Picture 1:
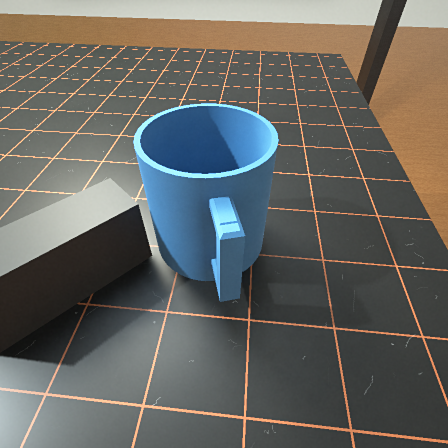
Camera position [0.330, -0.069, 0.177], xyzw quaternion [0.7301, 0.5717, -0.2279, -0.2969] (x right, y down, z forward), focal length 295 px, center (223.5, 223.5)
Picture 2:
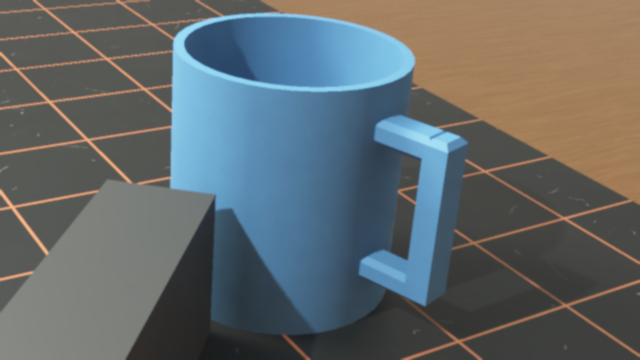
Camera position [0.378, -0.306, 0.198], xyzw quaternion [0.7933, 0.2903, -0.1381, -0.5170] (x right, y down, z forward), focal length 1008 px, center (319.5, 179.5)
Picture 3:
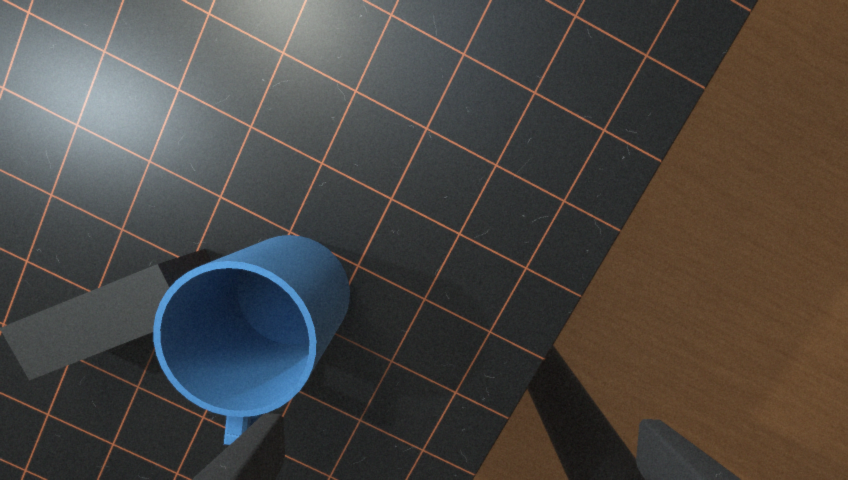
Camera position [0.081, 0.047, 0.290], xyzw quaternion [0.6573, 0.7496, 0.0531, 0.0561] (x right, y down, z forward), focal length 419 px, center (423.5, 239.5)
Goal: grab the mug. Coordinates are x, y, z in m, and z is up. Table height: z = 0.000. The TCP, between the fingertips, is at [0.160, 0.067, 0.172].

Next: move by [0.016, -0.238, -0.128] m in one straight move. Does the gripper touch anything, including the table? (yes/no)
yes

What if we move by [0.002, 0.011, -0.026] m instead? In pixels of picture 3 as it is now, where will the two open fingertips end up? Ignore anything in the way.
[338, 402] and [632, 406]

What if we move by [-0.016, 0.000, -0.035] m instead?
[318, 342] and [601, 345]

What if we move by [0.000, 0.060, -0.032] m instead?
[467, 405] and [751, 409]

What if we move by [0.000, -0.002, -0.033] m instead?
[307, 383] and [589, 387]

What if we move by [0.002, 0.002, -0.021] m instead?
[309, 406] and [613, 410]

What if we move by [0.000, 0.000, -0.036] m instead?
[315, 380] and [592, 384]

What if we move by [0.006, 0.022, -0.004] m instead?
[355, 453] and [695, 458]

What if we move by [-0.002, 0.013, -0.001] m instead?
[328, 433] and [681, 439]
